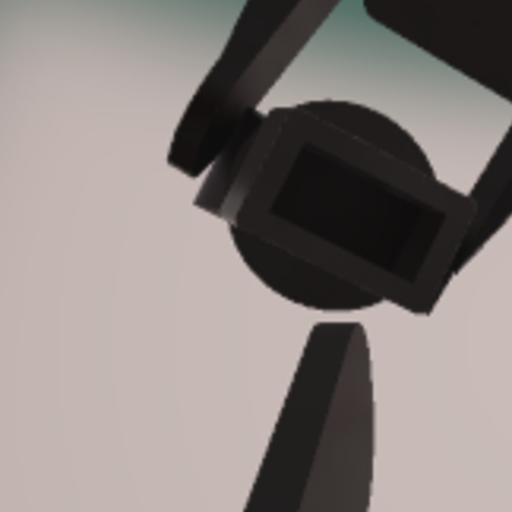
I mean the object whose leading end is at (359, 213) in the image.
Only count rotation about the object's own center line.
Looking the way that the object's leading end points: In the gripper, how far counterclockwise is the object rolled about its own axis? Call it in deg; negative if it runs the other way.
-4
